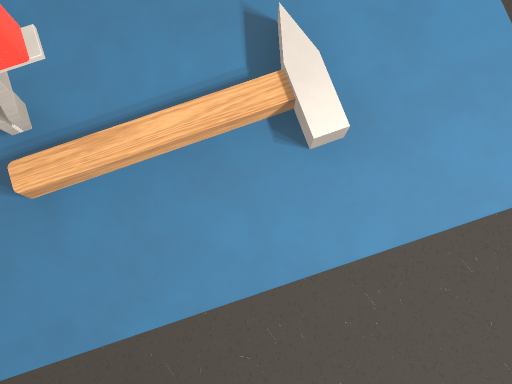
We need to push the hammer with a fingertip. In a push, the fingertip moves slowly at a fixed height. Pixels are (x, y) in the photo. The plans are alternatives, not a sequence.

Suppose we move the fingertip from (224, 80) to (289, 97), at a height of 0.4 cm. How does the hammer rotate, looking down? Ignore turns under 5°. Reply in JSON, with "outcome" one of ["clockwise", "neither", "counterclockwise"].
{"outcome": "counterclockwise"}

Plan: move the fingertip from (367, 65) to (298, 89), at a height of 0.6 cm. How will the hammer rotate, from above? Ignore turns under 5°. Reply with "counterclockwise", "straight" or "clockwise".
straight

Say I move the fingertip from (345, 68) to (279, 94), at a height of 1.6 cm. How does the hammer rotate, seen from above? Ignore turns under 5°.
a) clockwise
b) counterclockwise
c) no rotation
c

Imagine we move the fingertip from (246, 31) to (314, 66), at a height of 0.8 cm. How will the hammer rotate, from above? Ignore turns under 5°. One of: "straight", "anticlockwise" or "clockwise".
clockwise

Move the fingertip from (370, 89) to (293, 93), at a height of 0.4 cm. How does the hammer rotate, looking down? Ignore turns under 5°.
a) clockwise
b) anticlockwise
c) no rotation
c

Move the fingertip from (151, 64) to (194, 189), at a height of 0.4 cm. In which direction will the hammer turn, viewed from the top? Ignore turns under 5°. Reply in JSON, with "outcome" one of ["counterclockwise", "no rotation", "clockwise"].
{"outcome": "counterclockwise"}
